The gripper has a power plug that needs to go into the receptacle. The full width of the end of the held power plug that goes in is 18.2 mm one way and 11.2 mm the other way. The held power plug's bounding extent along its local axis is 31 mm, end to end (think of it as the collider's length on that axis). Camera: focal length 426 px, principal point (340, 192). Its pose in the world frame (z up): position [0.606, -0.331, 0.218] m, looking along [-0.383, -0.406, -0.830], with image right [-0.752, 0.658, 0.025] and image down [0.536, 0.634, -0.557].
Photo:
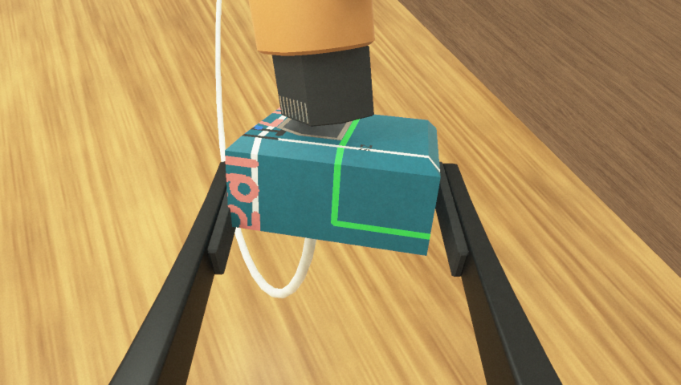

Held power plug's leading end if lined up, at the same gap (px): (318, 101)
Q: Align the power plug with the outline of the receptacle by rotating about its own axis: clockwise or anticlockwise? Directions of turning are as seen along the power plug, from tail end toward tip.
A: Clockwise
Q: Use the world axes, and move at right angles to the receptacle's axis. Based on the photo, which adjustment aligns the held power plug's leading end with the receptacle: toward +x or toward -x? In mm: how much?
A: 5.1 mm -x
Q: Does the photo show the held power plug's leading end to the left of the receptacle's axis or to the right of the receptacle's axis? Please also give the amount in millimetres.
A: 0.8 mm right
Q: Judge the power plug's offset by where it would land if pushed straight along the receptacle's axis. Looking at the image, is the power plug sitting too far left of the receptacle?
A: No
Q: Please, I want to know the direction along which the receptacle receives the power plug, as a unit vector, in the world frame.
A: [0.37, 0.36, -0.86]
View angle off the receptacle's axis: 74°
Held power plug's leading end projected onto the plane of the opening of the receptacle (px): (321, 137)
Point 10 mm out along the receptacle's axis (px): (319, 74)
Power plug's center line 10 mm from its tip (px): (315, 59)
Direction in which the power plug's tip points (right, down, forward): [0.10, 0.91, 0.40]
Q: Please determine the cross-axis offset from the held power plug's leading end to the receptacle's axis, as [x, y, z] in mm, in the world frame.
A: [-5.1, -7.3, -5.2]
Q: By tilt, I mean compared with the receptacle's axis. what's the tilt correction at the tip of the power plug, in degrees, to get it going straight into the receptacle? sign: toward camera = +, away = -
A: -2°
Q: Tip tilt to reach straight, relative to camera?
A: 2° away from the camera.
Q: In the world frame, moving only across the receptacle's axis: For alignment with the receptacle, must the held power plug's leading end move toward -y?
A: Yes
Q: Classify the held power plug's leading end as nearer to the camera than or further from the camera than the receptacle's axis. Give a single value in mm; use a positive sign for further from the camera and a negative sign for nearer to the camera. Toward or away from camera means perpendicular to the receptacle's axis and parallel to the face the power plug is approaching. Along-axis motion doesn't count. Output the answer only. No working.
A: -10.3
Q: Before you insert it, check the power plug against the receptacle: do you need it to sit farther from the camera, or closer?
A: Farther
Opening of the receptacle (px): (318, 122)
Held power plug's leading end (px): (322, 114)
